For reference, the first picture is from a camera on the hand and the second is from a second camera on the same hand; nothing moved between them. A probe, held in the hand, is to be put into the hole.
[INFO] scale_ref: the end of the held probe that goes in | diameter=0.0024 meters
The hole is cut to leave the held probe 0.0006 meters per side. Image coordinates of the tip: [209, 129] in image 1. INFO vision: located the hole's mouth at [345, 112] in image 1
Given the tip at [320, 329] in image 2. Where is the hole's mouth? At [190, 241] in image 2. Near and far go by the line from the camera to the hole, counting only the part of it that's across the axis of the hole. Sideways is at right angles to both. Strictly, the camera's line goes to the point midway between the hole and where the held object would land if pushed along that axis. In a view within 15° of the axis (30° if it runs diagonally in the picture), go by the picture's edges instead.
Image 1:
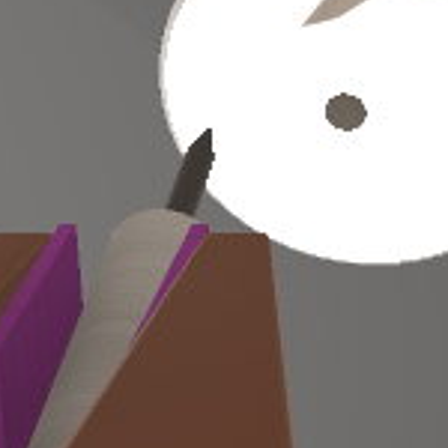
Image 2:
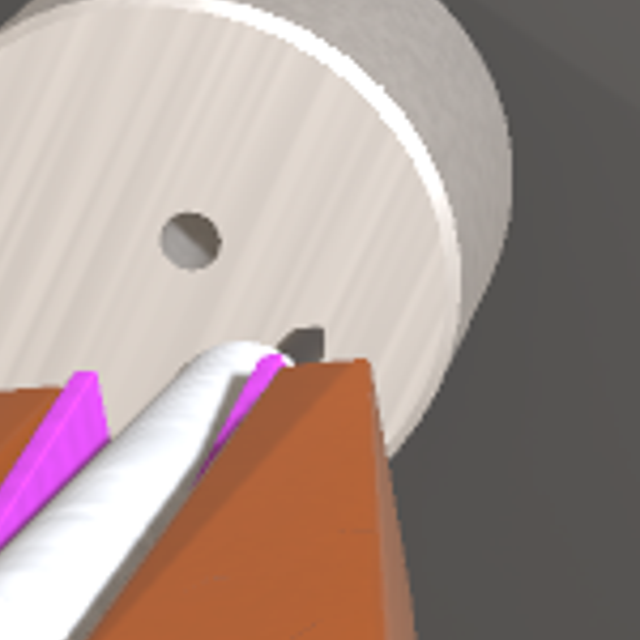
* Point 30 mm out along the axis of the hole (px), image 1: [274, 319]
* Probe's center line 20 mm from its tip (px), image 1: [149, 295]
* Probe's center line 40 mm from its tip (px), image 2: [77, 604]
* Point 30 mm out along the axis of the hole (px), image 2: [16, 470]
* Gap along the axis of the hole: 8.1 mm
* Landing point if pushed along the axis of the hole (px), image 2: [353, 274]
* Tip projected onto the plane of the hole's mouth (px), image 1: [231, 81]
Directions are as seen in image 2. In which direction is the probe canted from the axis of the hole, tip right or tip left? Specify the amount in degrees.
Right, 1°
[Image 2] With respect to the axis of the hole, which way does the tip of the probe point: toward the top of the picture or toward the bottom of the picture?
Down
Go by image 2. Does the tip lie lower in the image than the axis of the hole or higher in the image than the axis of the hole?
Lower
